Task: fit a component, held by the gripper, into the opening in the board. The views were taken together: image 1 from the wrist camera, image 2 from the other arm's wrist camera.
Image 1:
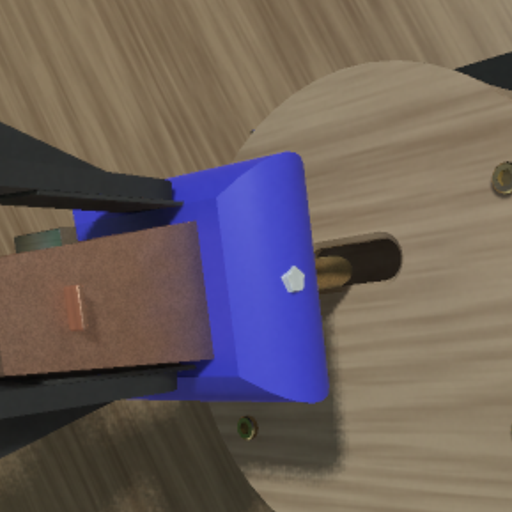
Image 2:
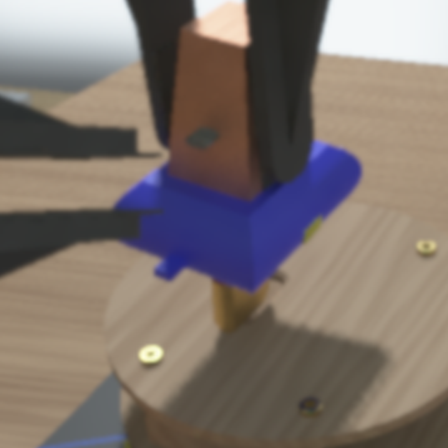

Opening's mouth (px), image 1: [348, 263]
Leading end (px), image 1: [317, 272]
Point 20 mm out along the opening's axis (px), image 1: [267, 262]
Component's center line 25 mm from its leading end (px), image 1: [214, 287]
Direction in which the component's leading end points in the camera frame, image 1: [0.62, -0.16, 0.77]
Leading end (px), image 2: [242, 312]
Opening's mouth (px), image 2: [254, 296]
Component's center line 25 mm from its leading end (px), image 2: [239, 215]
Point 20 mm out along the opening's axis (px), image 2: [245, 219]
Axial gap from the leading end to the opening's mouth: 0 mm
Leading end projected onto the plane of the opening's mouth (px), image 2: [242, 314]
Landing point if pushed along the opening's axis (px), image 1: [319, 272]
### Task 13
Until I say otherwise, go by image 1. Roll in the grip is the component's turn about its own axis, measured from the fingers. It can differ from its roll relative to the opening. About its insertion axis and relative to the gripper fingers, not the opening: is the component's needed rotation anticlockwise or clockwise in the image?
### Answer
clockwise
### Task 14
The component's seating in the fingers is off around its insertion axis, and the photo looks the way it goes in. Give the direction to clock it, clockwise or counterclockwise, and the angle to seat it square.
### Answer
clockwise, 4°
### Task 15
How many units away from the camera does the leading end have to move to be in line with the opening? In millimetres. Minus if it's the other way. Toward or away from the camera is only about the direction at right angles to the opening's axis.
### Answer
-6
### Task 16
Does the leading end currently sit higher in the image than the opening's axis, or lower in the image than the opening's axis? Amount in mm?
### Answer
2 mm lower
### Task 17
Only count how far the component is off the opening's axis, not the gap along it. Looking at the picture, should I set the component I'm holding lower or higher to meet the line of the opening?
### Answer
higher
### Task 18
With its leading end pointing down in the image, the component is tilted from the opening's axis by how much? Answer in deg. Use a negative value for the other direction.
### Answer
-5
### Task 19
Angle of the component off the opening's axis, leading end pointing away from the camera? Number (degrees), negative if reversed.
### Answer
1
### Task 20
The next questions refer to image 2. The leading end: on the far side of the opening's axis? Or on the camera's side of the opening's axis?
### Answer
Camera's side
